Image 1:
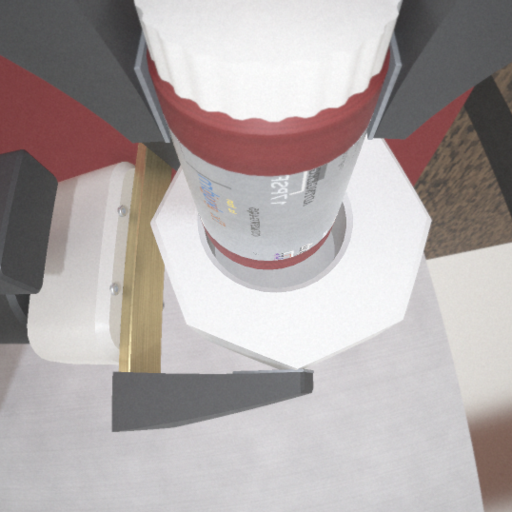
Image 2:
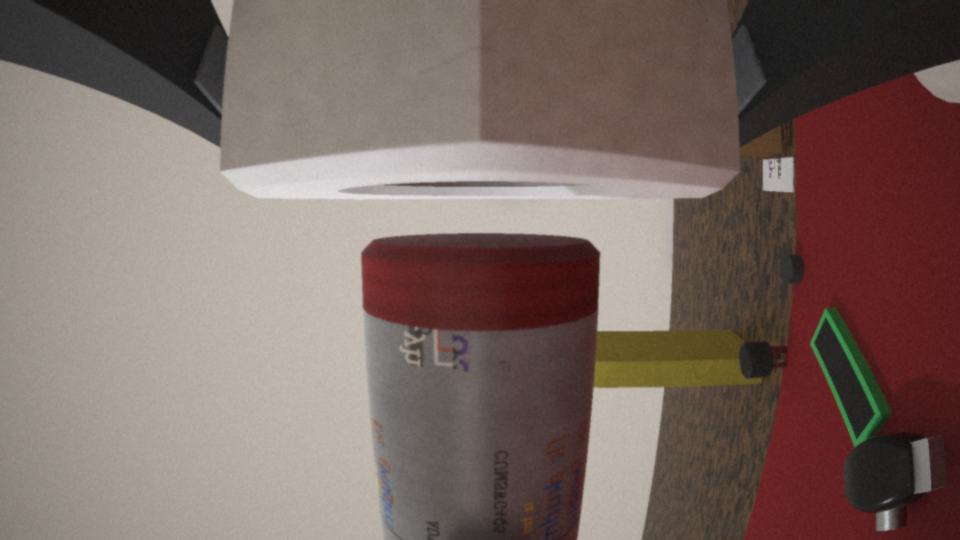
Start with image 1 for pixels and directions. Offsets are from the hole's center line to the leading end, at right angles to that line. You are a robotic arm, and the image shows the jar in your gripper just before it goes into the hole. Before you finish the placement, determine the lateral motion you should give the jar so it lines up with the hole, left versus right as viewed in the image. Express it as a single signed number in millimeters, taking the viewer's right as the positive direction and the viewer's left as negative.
+2 mm
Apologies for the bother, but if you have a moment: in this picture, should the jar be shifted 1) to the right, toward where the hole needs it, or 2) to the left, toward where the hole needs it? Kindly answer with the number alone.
1
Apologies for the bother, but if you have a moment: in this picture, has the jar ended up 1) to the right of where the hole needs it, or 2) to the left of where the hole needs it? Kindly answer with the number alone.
2
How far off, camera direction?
1 mm too close to the camera.
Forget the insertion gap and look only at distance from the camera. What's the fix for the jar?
Move it away from the camera.
